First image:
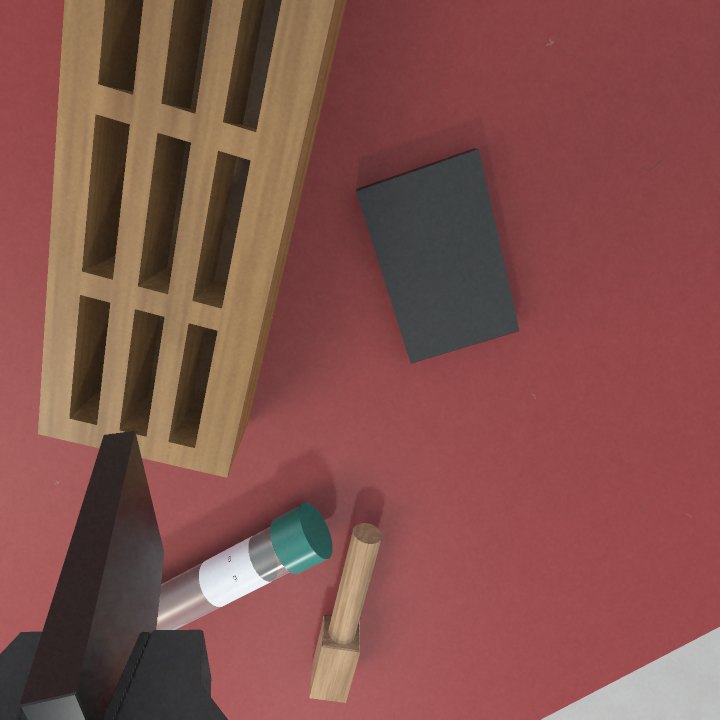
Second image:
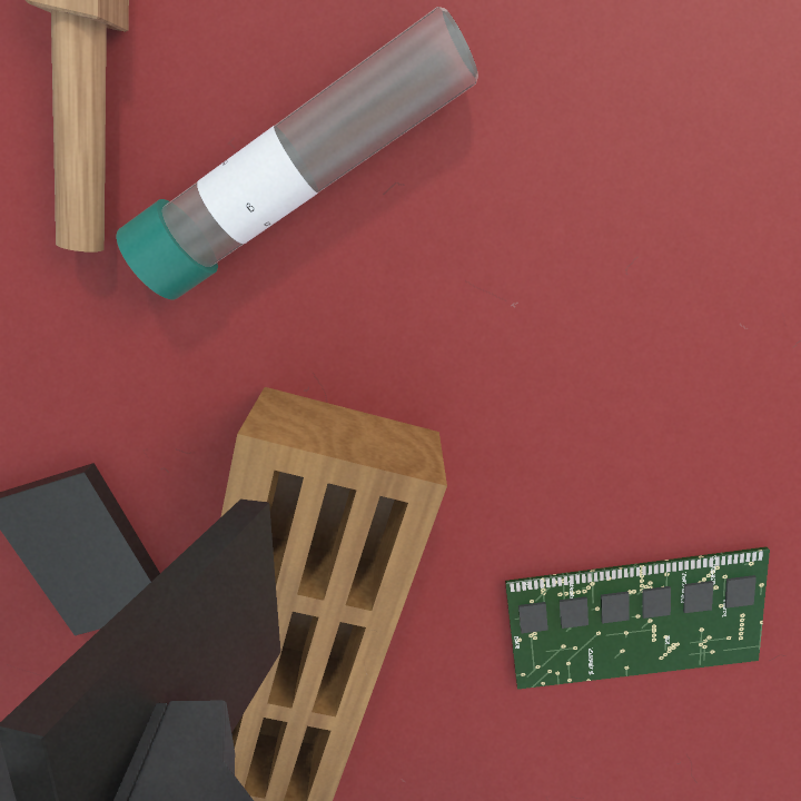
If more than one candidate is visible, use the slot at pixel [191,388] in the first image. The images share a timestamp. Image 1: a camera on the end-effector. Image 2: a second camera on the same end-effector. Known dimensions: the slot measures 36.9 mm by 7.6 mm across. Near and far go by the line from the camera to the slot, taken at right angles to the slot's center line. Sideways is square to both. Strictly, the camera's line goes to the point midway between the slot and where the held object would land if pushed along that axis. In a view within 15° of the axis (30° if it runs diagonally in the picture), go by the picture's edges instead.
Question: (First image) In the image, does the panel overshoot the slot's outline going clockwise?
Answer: No.

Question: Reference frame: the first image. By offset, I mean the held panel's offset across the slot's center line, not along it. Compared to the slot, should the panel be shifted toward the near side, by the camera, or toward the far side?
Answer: Toward the near side, 12.0 mm.

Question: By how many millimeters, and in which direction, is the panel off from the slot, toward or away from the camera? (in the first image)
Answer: 12.0 mm away from the camera

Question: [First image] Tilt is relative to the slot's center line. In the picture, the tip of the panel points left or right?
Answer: left

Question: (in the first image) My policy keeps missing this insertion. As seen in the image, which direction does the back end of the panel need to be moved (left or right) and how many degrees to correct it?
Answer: Left, 14.0 degrees

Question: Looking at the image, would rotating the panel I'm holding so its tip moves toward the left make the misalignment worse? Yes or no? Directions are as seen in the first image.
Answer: Yes
